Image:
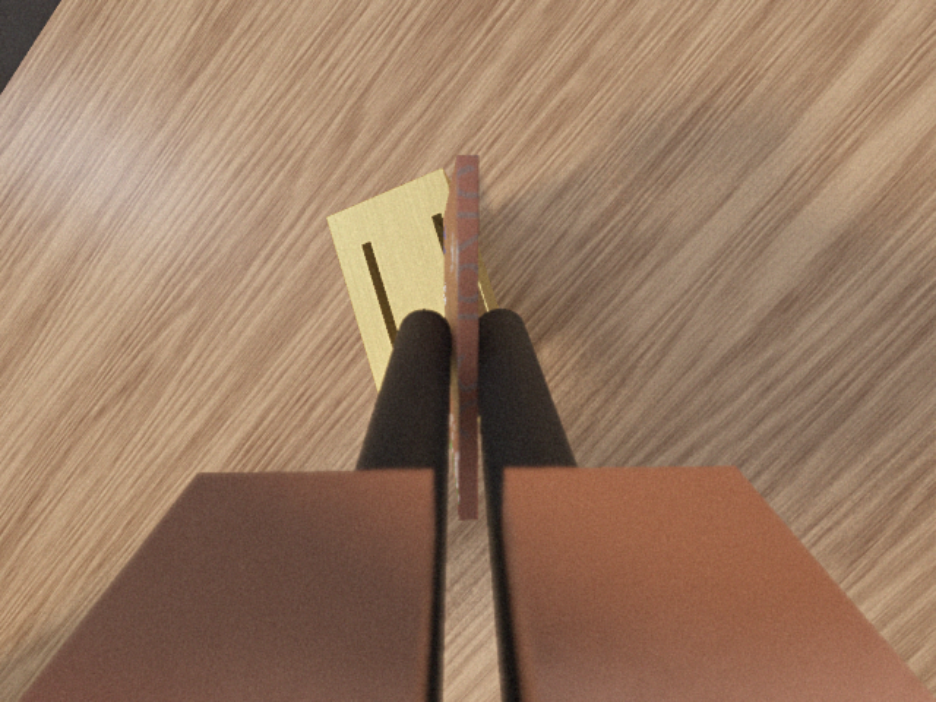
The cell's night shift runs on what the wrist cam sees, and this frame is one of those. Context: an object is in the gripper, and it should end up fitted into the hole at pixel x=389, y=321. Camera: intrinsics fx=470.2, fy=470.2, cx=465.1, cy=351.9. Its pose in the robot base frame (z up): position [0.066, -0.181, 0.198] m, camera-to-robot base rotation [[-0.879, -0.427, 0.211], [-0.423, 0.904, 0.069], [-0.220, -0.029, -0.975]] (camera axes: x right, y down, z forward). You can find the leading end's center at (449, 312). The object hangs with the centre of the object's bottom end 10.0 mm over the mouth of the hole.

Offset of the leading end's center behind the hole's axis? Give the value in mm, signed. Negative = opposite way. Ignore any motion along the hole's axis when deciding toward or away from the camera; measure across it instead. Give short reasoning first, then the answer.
Leading end at (449, 312), hole at (389, 321)
Gap along the axis ≈ 10.0 mm
Pushed straight in, it lands at (456, 315)
Its miss has a component of 62.3 px toward the viewer
Scale that way ≈ 2.63 px/mm
Offset = 62.3 / 2.63 = 23.7 mm
So: -23.7
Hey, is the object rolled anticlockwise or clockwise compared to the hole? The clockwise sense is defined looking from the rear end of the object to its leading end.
Clockwise
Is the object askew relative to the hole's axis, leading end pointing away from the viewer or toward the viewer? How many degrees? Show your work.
Leading end at (449, 312)
50 mm back along its center line: (457, 328)
If it were straight, that would be at (394, 288)
The difference has a component of 68.2 px toward the viewer
At about 4.12 px/mm, that's 68.2 / 4.12 = 16.6 mm
Its rear end leans asin(16.6 / 50) = 19° that way, so its leading end points away from the viewer
So: Away, 19°
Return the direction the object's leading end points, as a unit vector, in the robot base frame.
[0.34, -0.05, -0.94]
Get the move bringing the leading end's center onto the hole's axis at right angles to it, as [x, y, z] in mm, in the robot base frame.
[22.3, 12.3, 0.0]
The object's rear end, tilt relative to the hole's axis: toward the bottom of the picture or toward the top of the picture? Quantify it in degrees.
Down, 5°
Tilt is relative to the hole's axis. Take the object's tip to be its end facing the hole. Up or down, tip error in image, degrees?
Up 5°
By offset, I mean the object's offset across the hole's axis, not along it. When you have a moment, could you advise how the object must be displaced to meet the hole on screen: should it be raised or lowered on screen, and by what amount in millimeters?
Lowered, 9.4 mm
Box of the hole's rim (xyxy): [361, 241, 418, 403]
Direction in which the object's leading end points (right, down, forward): [-0.07, -0.16, 0.98]
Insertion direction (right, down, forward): [0.22, 0.03, 0.98]
